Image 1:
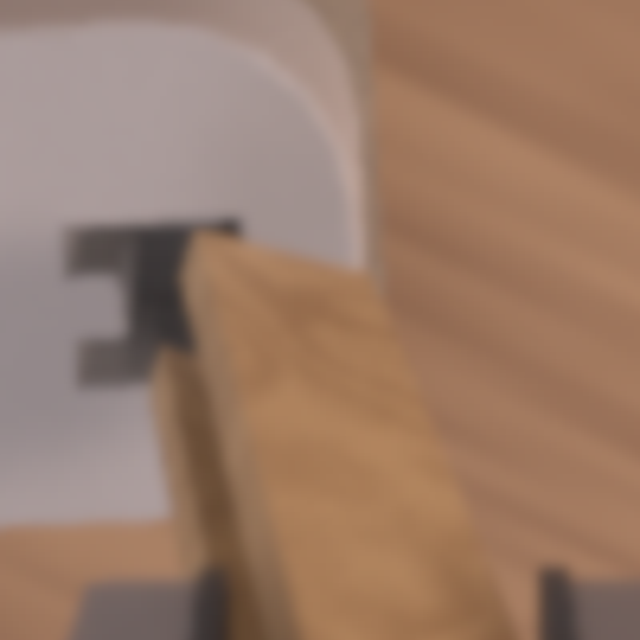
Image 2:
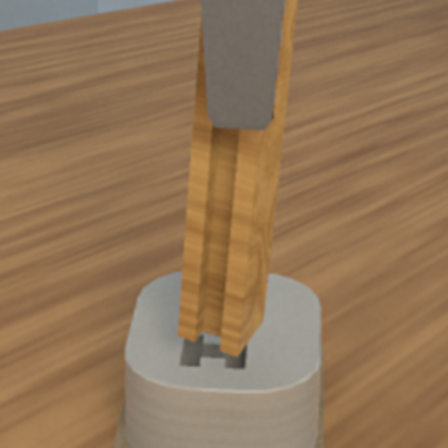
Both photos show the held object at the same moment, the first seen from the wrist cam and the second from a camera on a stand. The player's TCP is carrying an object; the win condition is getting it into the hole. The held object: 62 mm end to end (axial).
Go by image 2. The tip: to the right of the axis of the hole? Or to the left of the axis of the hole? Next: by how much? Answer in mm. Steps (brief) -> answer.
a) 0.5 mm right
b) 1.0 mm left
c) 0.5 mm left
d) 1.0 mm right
Tip at [220, 330], hole at [214, 350]
Gap along the axis ≈ 7.2 mm
Pushed straight in, it lands at [219, 370]
Its miss has a component of 6.0 px to the right
Scale that way ≈ 6.23 px/mm
Offset = 6.0 / 6.23 = 1.0 mm
Answer: d
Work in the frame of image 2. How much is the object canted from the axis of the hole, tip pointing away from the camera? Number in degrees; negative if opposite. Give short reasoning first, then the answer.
If it were straight, the object would be seen about 61° from end-on
It's seen about 53° from end-on
Its tail end leans 61 - 53 = 8° nearer to the camera, so its tip points further from the camera
Answer: 8
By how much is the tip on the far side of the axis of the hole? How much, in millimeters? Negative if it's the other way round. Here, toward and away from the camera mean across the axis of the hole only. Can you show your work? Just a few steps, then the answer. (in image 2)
Image 2: tip at [220, 330], hole at [214, 350]
Image 1: tip at [258, 331], hole at [159, 305]
Let g be the gap along the axis, d the offset away from image 2's camera, and s the offset to the right in image 2
s ≈ 1.0 mm
In image 2 it looks 3.2 mm out along the axis: 0.87 g + 0.5 d = 3.2
In image 1 it looks 5.8 mm across the axis (right is positive): -0.96 d - 0.28 s = 5.8
Solving: g = 7.3 mm, d = -6.3 mm
Answer: -6.3
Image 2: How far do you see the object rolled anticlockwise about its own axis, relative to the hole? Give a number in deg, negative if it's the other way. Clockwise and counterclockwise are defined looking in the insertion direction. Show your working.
Across its tip, its midline runs from [191, 320] to [250, 340]
Matched to the hole, that would run from [188, 326] to [253, 333]
So it's rolled about 20° clockwise
Answer: -20
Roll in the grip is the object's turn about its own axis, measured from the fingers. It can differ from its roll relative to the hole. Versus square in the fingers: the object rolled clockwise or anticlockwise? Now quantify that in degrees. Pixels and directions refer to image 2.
Clockwise, 17 degrees
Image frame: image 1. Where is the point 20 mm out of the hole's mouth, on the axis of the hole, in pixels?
[134, 460]
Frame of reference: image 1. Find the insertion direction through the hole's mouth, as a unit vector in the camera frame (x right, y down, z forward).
[0.03, -0.51, 0.86]
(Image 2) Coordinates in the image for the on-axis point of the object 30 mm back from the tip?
[235, 166]
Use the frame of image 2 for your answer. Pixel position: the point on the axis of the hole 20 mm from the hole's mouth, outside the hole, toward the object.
[216, 238]
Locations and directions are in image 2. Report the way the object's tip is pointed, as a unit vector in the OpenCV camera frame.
[-0.07, 0.89, 0.45]
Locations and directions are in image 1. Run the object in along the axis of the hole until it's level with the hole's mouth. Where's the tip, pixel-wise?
[262, 280]
